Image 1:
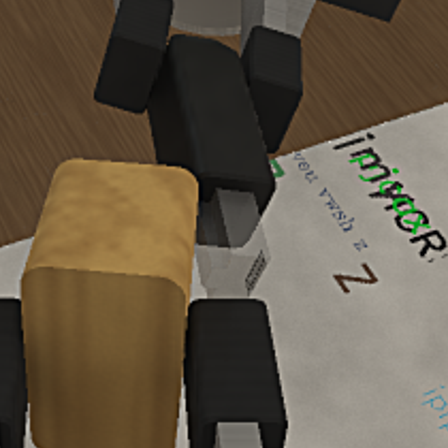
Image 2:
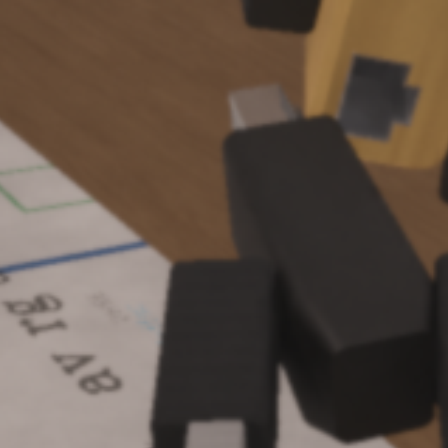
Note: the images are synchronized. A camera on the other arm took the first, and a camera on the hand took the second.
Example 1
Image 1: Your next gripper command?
Swing the gripped Ethernet plug's rear end 13 deg right and 10 deg farther from the camera, pivoting on its tip. Roll it 14 deg clockwise, as seen from its rear end. Move the gripped Ethernet plug 15.1 mm left and 2.4 mm closer to the camera. Then push it straight in.
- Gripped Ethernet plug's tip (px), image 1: [238, 281]
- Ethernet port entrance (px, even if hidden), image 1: [141, 287]
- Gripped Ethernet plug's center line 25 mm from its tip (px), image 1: [213, 173]
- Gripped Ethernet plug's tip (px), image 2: [257, 126]
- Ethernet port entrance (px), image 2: [371, 99]
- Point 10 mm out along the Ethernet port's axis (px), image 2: [373, 142]
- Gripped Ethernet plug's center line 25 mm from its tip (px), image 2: [304, 223]
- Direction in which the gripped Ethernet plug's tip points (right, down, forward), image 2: [-0.28, -0.55, 0.79]
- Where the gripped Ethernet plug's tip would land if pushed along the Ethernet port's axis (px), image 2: [259, 96]
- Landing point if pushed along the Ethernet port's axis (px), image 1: [237, 309]

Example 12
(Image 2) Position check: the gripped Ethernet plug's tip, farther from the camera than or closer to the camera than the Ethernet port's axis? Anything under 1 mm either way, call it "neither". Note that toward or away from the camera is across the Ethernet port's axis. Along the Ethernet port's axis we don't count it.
neither
